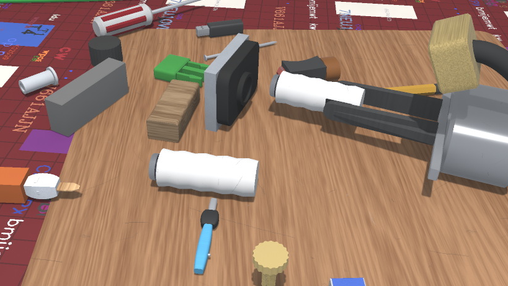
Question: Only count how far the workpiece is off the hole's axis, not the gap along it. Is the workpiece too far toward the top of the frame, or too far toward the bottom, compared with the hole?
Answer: Too far toward the top
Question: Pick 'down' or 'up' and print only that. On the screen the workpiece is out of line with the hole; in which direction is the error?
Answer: up
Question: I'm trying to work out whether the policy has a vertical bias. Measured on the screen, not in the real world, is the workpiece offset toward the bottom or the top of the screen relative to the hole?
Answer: Top
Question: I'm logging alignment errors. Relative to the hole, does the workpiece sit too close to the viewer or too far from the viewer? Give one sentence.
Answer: It sits too far from the viewer.
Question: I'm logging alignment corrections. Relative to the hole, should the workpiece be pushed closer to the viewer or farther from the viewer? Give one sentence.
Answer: It should be pushed closer to the viewer.
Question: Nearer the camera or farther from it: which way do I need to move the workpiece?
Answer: Nearer the camera.
